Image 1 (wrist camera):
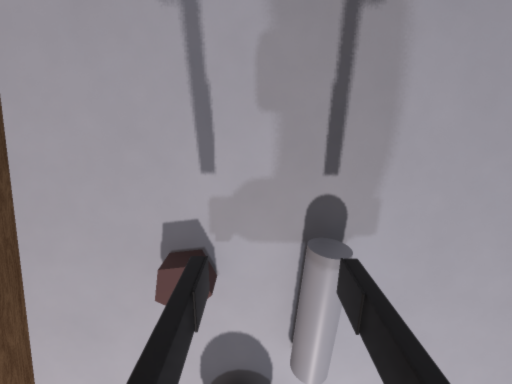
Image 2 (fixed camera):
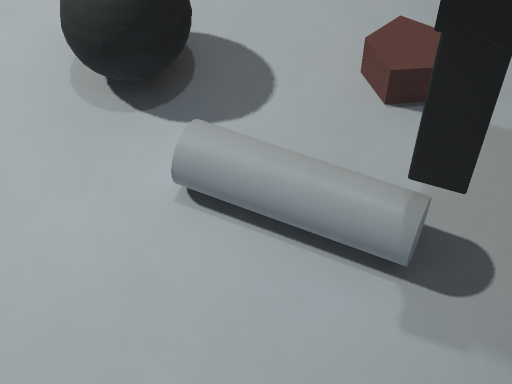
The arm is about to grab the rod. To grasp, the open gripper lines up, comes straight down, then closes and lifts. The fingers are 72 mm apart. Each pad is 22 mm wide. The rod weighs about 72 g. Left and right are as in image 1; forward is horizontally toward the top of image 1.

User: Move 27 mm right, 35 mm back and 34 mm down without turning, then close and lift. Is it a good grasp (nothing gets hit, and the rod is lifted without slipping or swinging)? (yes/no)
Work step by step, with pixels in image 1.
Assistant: Open fingertips: (257, 288) and (356, 289)
Their height above the table: 16 mm
Way in: clear.
The fingers overlap it by 14 mm from their tips.
Width at the pads: 30 mm
Once gripped, the pads press on it about 5° from head-on.
Weight: about 72 g
Center of mass: (318, 311), 20 mm horizontally from the middle of where it's gripped
The pads can hold that.
Answer: yes

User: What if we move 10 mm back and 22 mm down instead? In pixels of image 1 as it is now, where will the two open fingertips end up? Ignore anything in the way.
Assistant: (216, 267) and (326, 269)

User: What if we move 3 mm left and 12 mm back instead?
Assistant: (205, 292) and (331, 294)

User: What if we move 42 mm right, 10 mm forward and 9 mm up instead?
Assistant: (285, 267) and (427, 270)

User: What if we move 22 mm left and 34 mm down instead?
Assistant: (186, 244) and (290, 245)

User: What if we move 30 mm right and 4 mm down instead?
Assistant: (263, 269) and (389, 271)

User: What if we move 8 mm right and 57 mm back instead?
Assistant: (226, 353) and (342, 355)

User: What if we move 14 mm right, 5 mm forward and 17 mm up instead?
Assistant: (230, 285) and (378, 287)
